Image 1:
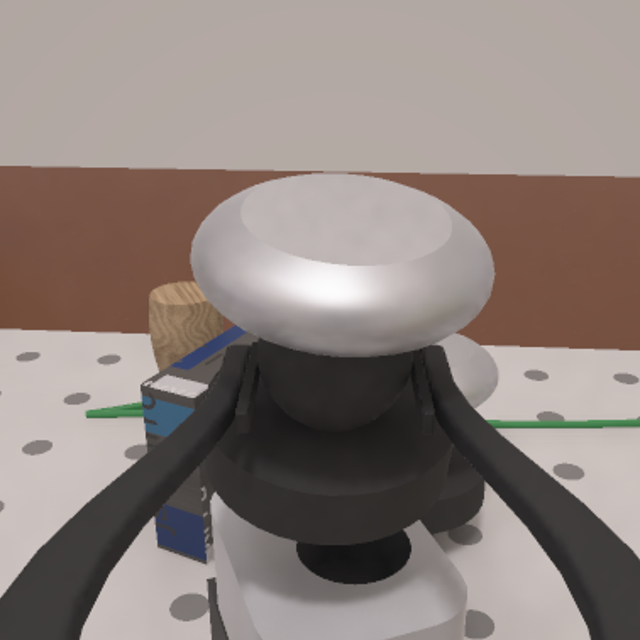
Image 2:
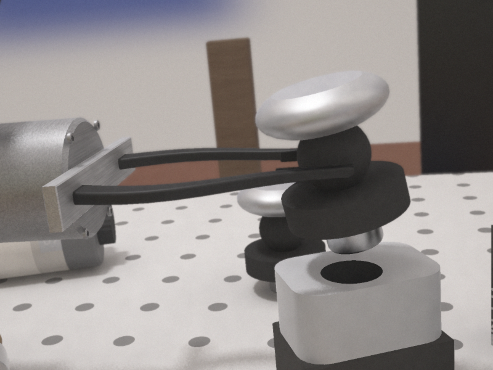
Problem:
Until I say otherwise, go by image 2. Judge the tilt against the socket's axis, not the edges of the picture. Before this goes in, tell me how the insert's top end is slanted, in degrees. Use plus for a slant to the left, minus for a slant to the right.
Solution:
+10°

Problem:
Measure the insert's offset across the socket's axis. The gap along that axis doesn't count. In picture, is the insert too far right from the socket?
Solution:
Yes

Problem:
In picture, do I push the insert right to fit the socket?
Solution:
No

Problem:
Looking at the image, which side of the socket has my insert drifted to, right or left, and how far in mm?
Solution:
Right, 2.8 mm

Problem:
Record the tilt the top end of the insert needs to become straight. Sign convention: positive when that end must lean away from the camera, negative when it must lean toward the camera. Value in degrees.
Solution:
4°

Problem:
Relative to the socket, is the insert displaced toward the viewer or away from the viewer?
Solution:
Away from the viewer

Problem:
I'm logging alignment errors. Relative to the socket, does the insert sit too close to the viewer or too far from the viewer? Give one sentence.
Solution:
It sits too far from the viewer.

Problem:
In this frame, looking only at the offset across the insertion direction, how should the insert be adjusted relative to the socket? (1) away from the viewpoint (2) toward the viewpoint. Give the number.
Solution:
2
